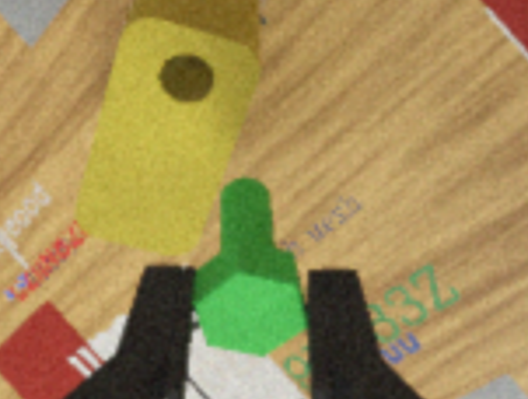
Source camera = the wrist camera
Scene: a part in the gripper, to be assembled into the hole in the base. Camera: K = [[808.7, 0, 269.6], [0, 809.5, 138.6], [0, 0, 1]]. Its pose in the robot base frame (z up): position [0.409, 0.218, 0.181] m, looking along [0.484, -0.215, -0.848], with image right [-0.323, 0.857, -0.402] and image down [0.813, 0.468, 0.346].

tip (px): (245, 198)
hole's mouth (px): (186, 78)
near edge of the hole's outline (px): (187, 54)
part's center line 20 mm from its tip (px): (248, 260)
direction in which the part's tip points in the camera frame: [-0.06, -0.52, 0.86]
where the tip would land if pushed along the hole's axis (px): (245, 170)
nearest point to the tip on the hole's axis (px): (182, 104)
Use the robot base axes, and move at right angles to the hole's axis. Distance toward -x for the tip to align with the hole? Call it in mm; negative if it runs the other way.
17.4
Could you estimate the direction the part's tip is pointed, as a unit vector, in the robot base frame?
[0.01, -0.47, -0.88]
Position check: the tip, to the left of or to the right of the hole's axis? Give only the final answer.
right
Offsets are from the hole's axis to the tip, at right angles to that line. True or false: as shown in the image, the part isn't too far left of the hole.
True
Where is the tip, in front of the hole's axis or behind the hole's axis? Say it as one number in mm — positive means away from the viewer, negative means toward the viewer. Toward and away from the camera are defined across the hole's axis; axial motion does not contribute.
21.1
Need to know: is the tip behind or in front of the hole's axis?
behind
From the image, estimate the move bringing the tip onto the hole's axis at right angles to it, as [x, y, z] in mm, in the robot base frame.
[-17.4, -16.5, 8.1]
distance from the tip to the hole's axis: 25.3 mm
